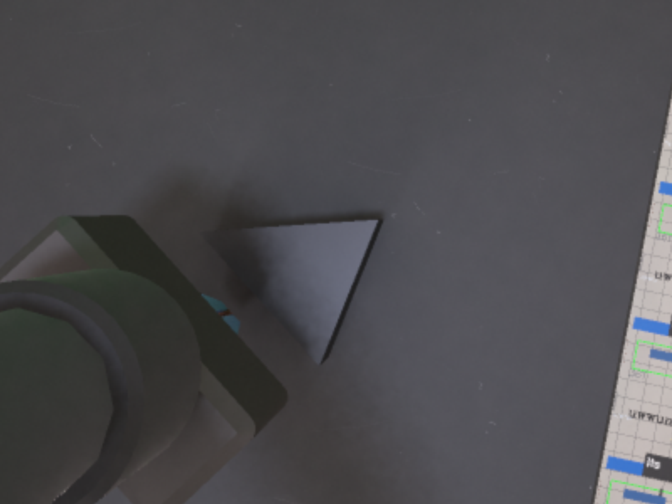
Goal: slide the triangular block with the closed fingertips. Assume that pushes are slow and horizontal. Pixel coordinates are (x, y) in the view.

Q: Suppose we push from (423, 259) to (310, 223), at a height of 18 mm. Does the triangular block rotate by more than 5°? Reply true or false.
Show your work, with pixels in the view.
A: In the view, it goes mostly left.
The center of mass is at (304, 270).
The push's line passes above the center of mass.
Pushing left, above the center of mass, turns it counterclockwise.
Answer: true
